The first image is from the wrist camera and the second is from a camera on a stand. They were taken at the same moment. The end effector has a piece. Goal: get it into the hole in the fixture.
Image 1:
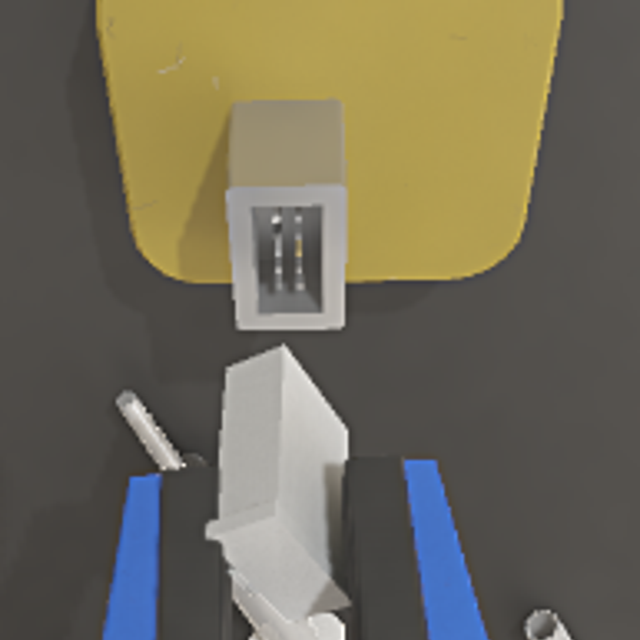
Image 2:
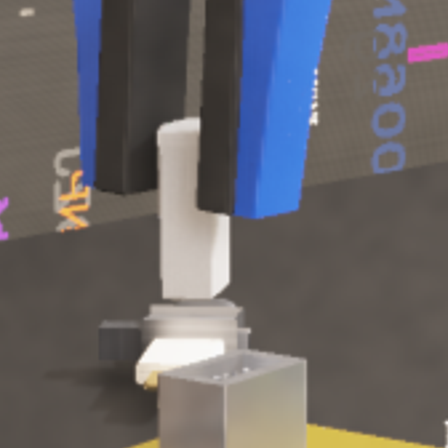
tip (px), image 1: (288, 398)
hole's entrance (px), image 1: (288, 262)
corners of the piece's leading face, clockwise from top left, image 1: (226, 366), (284, 343), (347, 428), (293, 447)
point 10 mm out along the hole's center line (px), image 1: (288, 322)
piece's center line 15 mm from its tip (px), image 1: (285, 497)
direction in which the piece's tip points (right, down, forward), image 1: [0.03, -0.79, 0.61]
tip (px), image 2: (196, 291)
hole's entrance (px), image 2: (232, 366)
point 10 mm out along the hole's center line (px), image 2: (232, 303)
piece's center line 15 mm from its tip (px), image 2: (195, 192)
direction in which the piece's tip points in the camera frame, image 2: [0.00, 0.98, 0.20]
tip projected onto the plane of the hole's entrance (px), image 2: (196, 377)
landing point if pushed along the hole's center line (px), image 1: (289, 318)
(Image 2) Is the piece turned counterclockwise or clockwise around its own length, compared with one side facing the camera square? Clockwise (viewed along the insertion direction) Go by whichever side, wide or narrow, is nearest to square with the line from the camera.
clockwise
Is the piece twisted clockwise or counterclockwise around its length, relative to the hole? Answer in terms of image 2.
counterclockwise
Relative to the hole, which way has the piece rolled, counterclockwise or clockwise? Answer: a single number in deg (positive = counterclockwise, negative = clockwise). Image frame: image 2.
28
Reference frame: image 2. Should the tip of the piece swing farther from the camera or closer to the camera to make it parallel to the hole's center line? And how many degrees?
2° farther
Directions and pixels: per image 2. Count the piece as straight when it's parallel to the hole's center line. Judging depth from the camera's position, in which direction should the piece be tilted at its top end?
Toward the camera's position
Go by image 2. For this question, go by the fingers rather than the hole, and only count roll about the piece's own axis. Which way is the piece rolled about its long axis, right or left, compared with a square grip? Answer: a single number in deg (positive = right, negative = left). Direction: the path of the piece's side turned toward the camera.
27
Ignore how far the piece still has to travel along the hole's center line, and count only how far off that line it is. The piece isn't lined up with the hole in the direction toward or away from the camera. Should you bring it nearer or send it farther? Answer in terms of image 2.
Farther
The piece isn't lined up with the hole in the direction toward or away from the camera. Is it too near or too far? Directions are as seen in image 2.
Too near
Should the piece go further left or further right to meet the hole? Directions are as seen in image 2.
right
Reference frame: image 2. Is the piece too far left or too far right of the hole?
left
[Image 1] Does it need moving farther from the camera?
No.
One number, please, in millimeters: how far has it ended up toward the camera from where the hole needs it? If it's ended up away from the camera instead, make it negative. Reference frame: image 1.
-8.8 mm
